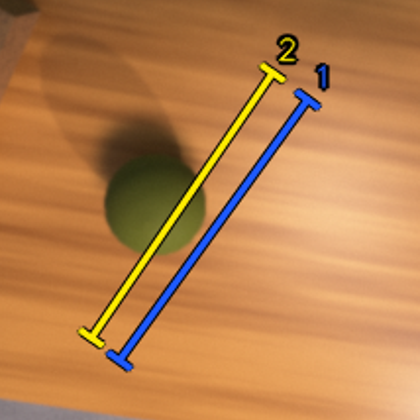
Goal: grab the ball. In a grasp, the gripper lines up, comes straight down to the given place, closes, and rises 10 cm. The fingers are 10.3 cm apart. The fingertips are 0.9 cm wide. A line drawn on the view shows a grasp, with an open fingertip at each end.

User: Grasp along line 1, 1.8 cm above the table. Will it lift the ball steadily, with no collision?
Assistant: No
